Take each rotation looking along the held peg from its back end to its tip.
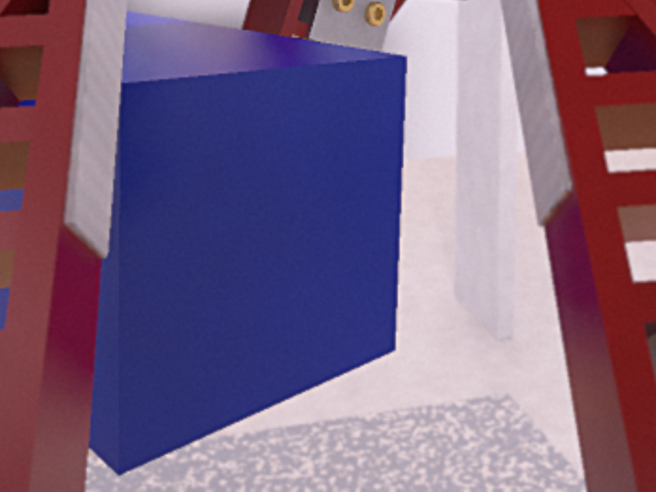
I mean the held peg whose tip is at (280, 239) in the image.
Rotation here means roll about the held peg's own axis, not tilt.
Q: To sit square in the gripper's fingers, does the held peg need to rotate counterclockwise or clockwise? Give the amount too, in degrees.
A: 19.0° counterclockwise
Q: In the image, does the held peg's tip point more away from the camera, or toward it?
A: toward
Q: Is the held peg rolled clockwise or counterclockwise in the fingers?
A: clockwise
